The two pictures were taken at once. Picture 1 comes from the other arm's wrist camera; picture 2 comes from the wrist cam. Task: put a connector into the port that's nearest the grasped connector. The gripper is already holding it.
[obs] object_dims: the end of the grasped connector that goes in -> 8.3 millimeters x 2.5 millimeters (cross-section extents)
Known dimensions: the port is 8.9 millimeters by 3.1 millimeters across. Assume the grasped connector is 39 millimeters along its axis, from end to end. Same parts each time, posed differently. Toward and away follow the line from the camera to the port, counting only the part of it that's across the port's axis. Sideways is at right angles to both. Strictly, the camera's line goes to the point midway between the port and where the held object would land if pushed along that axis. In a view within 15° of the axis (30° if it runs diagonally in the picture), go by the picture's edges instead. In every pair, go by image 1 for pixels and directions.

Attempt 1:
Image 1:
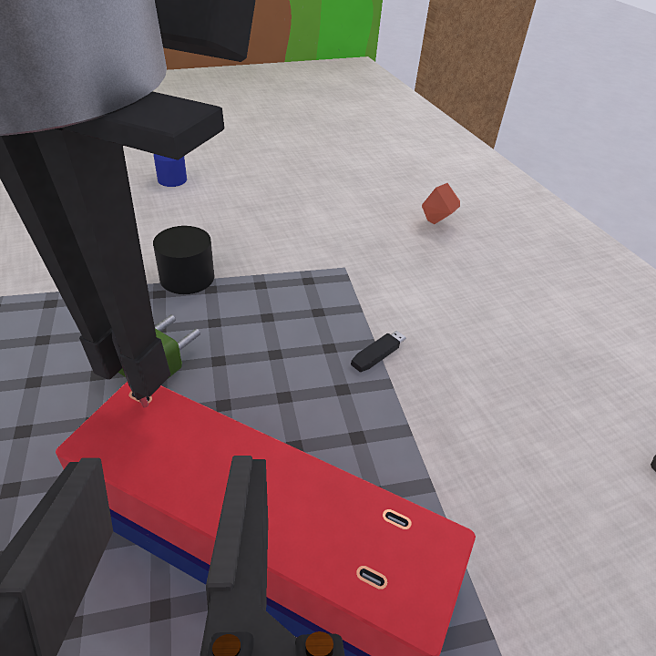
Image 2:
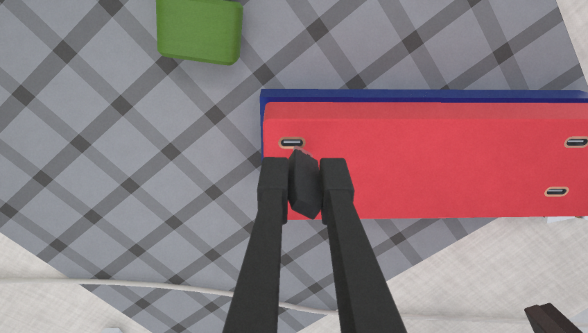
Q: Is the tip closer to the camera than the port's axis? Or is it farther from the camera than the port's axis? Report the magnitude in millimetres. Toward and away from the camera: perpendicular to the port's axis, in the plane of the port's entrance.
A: 5.0 mm closer
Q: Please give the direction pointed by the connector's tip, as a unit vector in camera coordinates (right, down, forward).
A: [-0.01, 0.73, 0.69]

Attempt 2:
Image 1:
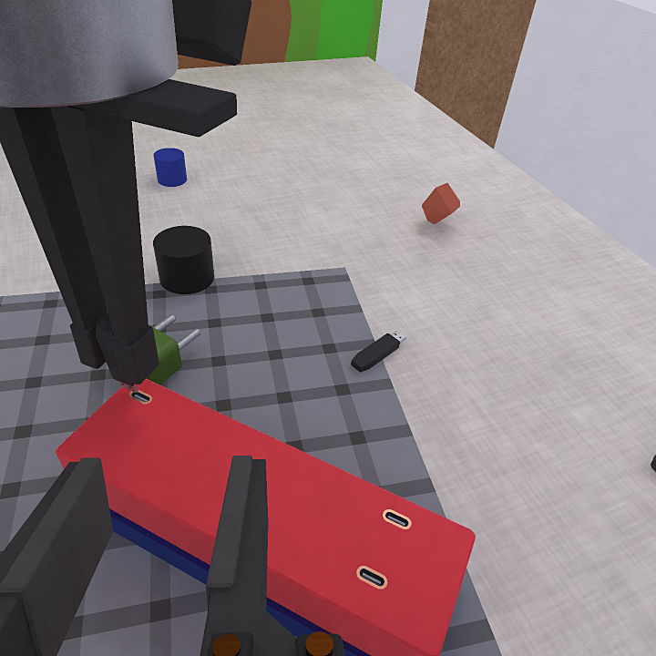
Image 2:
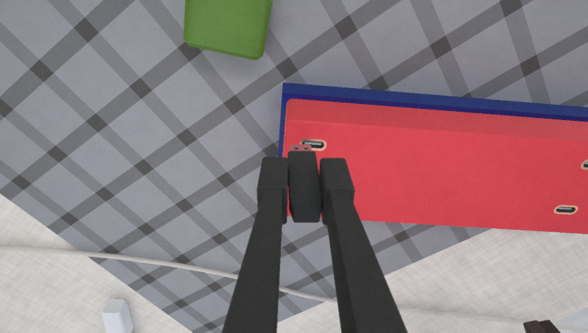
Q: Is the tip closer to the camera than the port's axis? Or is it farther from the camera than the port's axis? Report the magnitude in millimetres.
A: 3.9 mm farther
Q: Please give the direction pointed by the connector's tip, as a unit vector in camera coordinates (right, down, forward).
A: [-0.05, 0.67, 0.74]
